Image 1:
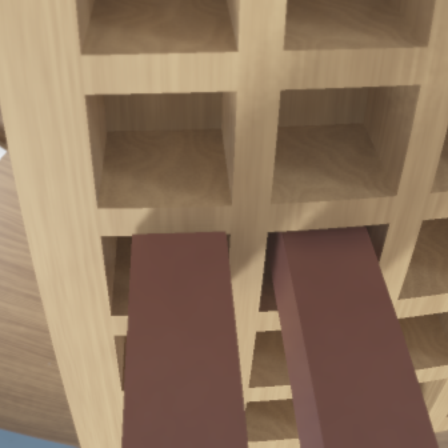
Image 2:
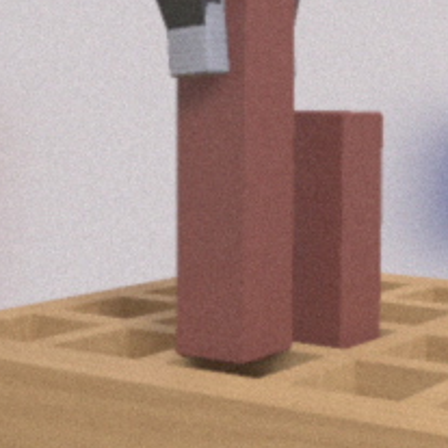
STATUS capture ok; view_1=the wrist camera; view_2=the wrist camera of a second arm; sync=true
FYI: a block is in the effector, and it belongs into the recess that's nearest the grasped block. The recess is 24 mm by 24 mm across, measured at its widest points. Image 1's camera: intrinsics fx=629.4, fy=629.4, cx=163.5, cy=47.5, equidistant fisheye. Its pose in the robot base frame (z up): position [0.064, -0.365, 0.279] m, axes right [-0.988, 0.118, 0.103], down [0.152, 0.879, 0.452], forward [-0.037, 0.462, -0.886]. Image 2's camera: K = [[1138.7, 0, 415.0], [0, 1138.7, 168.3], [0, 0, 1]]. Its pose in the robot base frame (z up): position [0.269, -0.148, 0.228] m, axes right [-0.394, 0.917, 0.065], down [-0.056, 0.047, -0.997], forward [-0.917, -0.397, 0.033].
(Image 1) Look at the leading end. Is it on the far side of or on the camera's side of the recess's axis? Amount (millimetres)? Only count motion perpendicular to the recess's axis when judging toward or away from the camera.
camera's side, 4.9 mm
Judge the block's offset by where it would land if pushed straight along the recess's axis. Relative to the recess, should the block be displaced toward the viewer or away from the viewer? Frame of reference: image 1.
Away from the viewer
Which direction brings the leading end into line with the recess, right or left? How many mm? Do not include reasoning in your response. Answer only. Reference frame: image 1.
left, 2.6 mm
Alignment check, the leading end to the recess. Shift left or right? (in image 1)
left
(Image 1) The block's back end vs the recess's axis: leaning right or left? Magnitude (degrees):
0°
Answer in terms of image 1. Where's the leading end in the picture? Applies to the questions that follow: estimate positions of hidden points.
(179, 261)
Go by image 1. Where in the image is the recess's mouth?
(166, 278)
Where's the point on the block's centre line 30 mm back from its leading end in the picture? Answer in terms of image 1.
(183, 394)
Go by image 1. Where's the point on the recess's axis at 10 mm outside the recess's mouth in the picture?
(167, 317)
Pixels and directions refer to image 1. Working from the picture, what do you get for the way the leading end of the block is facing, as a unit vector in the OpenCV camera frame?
[0.00, -0.46, 0.89]
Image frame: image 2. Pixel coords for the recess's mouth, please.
(245, 359)
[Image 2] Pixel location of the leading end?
(234, 353)
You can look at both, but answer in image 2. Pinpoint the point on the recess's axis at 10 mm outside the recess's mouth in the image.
(246, 311)
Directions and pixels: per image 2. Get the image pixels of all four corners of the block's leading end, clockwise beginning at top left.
(180, 356), (227, 342), (287, 351), (242, 365)
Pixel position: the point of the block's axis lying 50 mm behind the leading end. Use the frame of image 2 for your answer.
(236, 114)
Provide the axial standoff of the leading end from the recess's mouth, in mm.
0.2 mm
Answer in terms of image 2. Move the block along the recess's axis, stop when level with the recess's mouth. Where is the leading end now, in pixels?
(234, 354)
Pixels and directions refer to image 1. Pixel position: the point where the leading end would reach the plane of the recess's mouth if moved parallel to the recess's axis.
(179, 261)
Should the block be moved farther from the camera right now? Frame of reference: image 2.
No
